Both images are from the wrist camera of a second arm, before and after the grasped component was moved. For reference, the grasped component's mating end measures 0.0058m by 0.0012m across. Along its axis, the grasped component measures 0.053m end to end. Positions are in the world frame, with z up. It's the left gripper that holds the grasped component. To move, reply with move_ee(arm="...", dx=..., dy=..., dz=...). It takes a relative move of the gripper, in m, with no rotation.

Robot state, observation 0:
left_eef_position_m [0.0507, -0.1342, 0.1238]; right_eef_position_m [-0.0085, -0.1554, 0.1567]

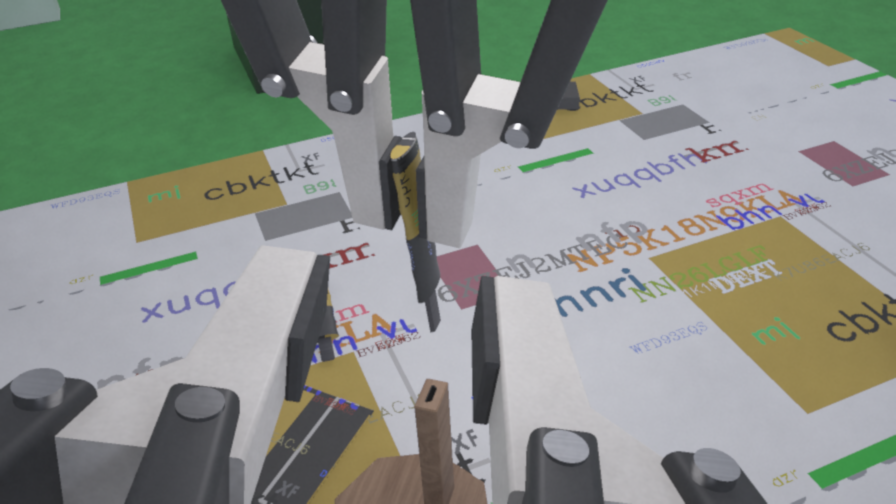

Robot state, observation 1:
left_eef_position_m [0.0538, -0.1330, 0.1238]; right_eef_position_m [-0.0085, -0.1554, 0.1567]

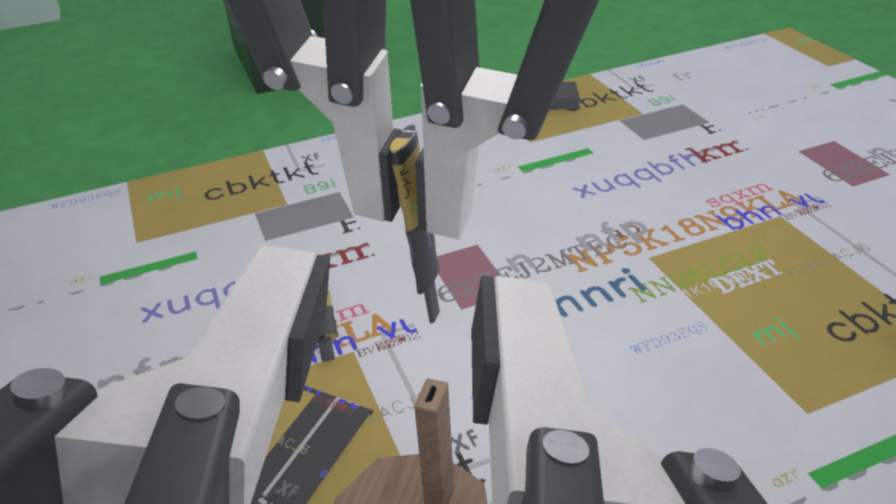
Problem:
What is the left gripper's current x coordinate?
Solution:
0.0538 m
